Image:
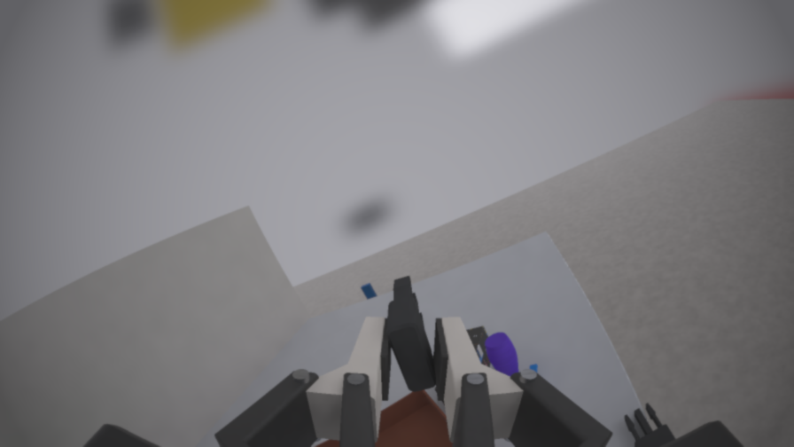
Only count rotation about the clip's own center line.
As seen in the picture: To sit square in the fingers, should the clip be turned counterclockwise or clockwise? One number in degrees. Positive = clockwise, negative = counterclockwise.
+17
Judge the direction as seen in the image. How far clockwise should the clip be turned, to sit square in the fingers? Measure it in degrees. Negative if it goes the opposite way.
+17
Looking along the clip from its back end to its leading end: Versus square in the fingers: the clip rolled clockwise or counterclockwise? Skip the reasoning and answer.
counterclockwise
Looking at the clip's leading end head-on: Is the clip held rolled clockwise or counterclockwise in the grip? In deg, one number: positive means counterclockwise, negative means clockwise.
-17
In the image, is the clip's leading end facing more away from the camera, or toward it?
away
